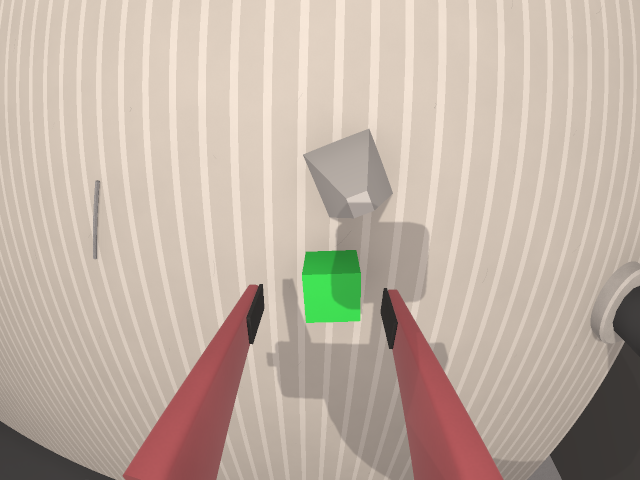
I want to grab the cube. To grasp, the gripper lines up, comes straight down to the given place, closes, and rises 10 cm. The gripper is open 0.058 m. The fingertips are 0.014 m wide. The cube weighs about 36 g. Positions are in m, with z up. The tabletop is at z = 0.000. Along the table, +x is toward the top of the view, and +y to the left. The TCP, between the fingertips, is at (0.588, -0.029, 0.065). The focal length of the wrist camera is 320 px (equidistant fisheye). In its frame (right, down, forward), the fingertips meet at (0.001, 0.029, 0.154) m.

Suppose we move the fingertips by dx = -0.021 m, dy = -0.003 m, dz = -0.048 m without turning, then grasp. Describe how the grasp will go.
It's held firmly, and lifts cleanly.
